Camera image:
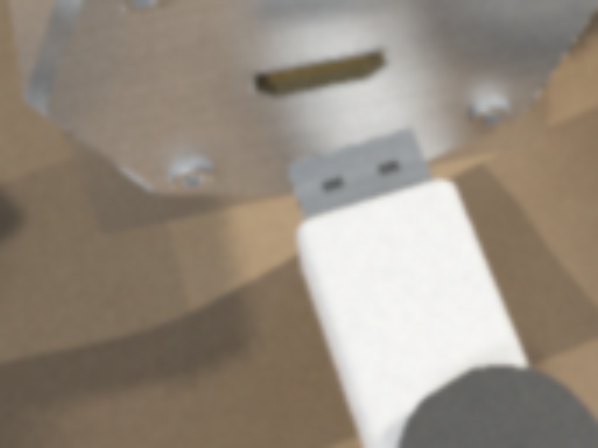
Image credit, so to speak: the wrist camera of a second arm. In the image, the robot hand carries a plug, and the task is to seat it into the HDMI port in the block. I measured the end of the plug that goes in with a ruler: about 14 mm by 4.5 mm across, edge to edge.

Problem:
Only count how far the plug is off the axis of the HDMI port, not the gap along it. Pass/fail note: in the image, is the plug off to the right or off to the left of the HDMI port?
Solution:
Off to the right
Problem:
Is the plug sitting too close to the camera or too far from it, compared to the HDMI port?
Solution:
Too far
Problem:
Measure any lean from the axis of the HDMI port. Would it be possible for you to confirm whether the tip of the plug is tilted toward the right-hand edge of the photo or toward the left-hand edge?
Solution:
It is tilted toward the left-hand edge.
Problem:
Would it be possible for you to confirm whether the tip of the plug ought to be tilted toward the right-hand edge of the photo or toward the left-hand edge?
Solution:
It ought to be tilted toward the right-hand edge.
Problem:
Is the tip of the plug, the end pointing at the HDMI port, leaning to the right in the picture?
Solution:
No
